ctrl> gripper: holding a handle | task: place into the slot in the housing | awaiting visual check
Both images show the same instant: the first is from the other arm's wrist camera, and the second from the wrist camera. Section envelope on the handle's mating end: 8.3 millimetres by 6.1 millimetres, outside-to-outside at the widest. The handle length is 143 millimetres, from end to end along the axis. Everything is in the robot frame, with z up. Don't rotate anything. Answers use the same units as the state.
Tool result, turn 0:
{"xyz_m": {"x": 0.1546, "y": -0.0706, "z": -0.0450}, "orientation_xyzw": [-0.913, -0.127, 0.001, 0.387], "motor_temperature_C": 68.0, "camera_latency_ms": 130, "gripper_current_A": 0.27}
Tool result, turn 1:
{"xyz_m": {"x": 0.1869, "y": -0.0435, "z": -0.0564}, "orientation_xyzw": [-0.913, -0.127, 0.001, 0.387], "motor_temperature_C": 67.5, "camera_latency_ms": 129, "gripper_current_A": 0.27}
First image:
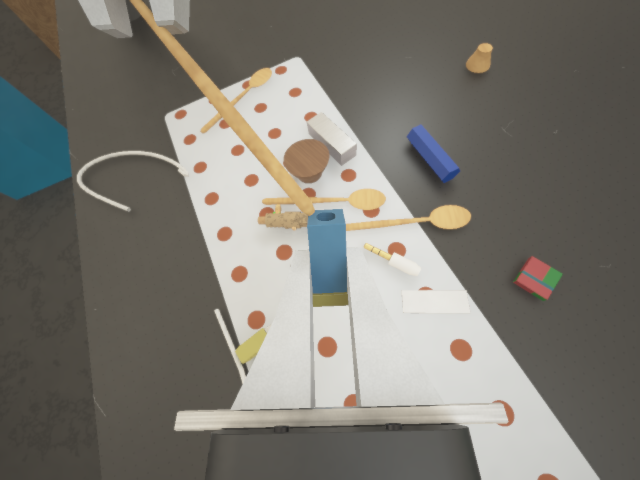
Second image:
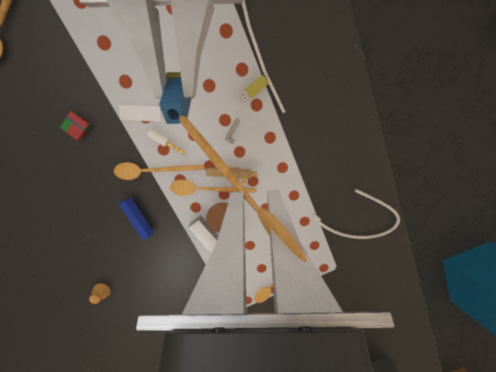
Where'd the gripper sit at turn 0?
{"x": 0.1546, "y": -0.0706, "z": -0.0450}
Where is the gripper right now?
{"x": 0.1869, "y": -0.0435, "z": -0.0564}
